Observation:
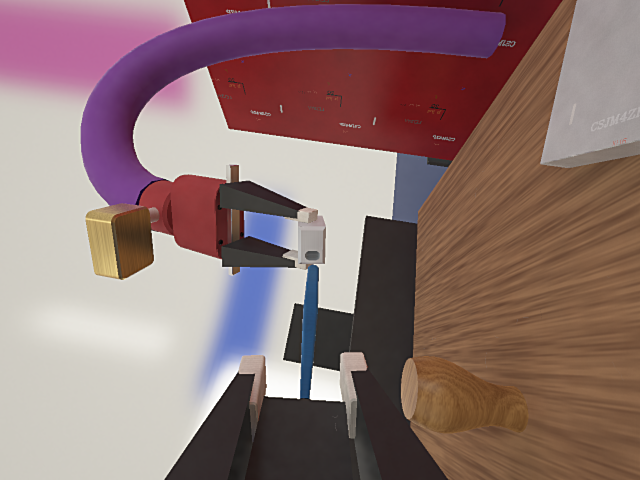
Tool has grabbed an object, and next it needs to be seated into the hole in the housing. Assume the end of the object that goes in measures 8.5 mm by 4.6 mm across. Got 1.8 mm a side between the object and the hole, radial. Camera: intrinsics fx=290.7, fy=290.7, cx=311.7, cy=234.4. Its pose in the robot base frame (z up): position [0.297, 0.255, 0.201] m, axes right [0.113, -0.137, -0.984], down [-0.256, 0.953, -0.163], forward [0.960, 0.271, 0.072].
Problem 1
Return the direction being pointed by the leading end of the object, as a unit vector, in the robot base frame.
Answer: [1.00, -0.03, 0.09]
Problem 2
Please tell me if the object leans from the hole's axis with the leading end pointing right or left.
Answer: Right
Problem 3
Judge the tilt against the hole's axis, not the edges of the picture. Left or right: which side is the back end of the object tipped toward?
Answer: Left
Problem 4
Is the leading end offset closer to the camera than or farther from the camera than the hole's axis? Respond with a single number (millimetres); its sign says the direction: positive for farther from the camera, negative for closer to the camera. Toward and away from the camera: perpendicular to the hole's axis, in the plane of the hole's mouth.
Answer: 4.6
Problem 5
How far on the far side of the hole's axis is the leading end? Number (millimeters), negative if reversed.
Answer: 4.6
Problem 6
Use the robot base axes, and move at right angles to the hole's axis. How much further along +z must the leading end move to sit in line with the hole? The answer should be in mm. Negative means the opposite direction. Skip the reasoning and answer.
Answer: 0.9
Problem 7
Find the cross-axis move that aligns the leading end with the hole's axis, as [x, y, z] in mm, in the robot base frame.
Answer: [-0.1, -4.5, 0.9]
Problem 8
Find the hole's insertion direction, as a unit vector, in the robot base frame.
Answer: [0.99, 0.00, 0.15]
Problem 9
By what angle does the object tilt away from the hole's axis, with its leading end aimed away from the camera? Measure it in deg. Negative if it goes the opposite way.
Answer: -1
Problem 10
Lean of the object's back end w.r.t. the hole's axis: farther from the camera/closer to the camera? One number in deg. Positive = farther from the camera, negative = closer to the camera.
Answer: 1
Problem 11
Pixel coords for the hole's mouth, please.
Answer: (312, 255)
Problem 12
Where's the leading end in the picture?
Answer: (313, 266)
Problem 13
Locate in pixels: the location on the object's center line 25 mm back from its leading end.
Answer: (312, 280)
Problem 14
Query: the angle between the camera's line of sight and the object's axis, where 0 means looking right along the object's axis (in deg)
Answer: 24
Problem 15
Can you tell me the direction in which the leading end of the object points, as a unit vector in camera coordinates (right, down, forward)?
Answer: [0.03, -0.30, 0.95]
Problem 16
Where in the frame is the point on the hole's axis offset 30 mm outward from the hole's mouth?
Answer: (314, 270)
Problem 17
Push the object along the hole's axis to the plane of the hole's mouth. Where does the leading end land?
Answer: (312, 260)
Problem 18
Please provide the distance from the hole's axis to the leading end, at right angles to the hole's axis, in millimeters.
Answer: 4.6
